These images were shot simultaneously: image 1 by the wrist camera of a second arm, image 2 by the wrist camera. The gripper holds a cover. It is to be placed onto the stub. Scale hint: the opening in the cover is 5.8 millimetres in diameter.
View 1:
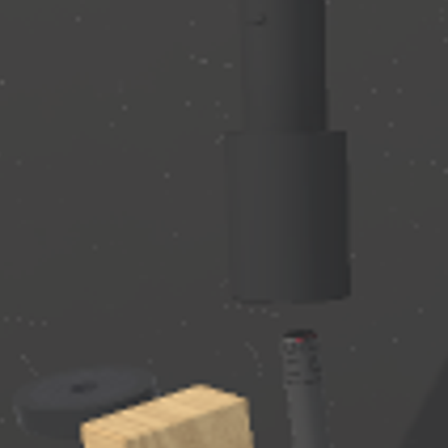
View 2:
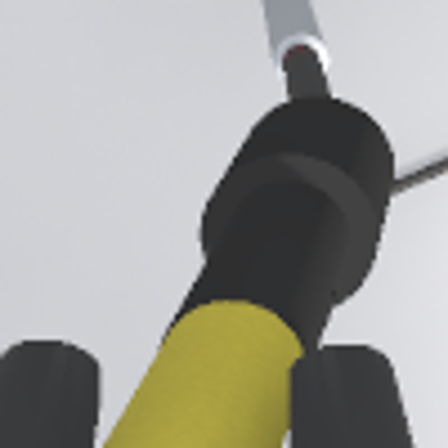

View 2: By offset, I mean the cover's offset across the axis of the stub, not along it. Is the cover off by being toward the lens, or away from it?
Away from the lens, 0.9 mm.

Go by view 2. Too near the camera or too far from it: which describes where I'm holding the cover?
Too far from it.

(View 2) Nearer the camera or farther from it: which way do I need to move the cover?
Nearer the camera.

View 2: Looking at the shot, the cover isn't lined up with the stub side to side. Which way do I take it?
Right

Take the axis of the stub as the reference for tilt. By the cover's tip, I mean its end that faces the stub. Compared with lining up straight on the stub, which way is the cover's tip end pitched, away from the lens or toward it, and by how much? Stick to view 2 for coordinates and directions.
Away from the lens, 3°

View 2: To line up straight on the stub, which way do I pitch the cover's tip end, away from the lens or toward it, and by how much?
Toward the lens, 3°

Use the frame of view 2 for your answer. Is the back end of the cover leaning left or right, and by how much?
Left, 10°

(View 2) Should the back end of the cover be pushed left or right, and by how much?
Right, 10°

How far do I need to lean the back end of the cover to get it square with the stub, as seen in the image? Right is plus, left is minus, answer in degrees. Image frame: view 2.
10°
